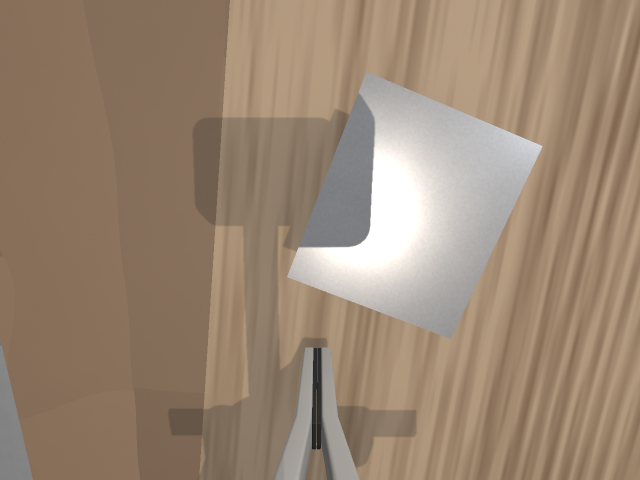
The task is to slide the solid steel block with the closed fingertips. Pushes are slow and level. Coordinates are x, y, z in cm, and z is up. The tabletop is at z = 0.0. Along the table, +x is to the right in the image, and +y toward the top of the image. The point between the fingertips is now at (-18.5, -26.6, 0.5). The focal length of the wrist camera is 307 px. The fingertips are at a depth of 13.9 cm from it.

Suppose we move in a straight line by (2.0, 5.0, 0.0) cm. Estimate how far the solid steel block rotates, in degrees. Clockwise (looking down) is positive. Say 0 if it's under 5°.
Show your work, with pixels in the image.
The push goes from (317, 361) to (362, 251).
In the image, it goes mostly up.
The center of mass is at (392, 210). Projected to the push's height, it's at (382, 208).
The push's line passes through the center of mass.
Pushing up, through the center of mass, slides it with almost no turn.
Answer: 0

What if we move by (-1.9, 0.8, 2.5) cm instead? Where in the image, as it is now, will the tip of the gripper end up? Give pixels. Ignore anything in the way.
(266, 376)

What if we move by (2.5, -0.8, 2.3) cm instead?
(381, 412)

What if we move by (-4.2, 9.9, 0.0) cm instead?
(214, 133)

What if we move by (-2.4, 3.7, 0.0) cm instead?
(262, 282)

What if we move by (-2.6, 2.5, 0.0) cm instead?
(258, 309)
